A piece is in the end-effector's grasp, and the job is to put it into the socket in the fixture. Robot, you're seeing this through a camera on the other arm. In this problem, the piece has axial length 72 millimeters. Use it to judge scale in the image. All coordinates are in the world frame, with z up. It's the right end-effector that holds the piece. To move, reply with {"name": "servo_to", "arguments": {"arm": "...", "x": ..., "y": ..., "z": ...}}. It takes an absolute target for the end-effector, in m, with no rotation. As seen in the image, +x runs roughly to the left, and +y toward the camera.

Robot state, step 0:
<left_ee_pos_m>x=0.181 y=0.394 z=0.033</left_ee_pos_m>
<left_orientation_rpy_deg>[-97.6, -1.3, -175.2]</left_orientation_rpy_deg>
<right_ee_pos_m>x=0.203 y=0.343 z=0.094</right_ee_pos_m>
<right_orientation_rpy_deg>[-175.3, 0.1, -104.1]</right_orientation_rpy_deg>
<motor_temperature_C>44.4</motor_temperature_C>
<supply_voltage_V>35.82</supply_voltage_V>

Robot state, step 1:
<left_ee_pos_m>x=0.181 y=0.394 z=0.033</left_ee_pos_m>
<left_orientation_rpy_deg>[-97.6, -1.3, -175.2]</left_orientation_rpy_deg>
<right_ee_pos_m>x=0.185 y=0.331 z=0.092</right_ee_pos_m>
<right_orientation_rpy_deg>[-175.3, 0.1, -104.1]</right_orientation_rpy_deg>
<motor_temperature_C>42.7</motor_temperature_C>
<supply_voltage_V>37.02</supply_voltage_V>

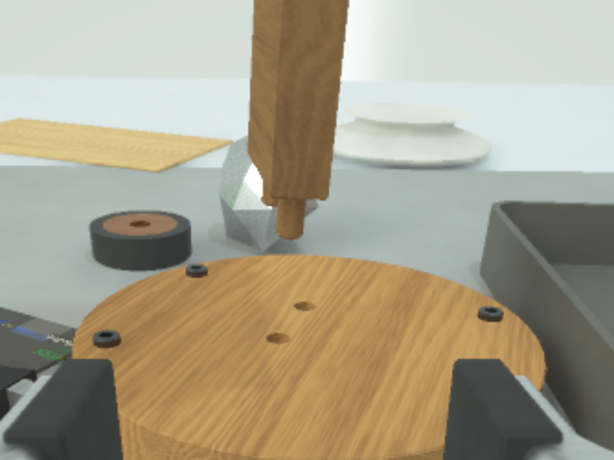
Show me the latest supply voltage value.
37.02 V

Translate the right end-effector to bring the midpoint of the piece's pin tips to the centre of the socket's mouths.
{"name": "servo_to", "arguments": {"arm": "right", "x": 0.183, "y": 0.313, "z": 0.063}}
